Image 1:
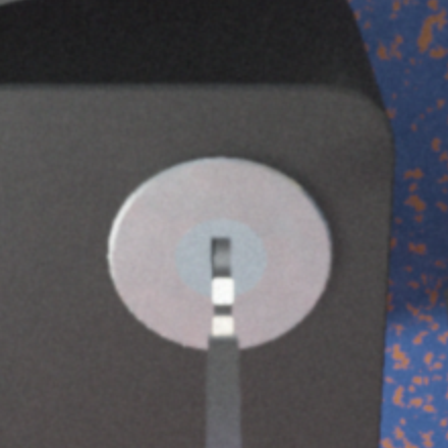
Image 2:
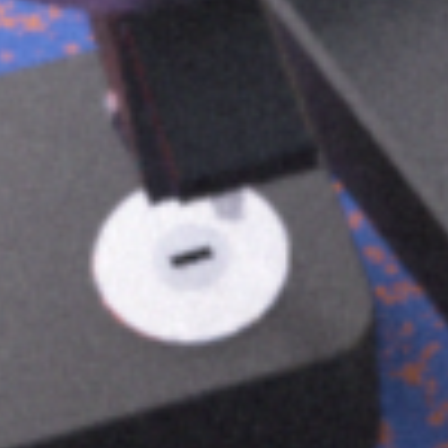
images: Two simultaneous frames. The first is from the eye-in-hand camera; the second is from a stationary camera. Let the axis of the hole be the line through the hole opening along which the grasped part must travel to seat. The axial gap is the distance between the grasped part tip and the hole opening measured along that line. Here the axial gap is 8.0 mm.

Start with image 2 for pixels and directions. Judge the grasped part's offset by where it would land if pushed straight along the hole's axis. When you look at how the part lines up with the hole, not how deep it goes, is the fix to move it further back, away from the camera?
No

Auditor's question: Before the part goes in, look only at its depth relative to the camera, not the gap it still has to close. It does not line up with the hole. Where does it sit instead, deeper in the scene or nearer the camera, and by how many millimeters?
Deeper in the scene, 0.9 mm

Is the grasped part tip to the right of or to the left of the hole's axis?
Right

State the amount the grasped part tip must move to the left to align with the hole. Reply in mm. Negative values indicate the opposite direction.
+7.9

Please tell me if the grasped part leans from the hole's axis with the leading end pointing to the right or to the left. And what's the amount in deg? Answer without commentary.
Right, 9°

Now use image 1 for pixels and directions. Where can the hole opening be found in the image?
[220, 259]

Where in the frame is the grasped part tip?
[222, 243]

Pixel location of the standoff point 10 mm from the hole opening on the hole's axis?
[220, 309]

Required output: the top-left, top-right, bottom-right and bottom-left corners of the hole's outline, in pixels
[211, 237], [230, 237], [230, 280], [211, 280]

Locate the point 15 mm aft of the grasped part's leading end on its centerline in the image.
[223, 345]

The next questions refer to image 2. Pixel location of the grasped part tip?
[239, 216]

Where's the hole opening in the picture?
[191, 257]

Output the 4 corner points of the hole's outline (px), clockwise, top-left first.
[168, 256], [211, 244], [215, 258], [172, 270]

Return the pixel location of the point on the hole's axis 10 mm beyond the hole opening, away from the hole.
[185, 222]

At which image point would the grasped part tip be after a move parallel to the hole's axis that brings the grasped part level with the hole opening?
[242, 244]

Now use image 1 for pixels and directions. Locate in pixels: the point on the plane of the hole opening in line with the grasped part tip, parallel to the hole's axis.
[222, 206]

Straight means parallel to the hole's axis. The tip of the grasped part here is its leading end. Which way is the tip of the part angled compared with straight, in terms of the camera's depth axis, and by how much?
Toward the camera, 9°

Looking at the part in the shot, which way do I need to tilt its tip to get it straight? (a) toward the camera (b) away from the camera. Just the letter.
b
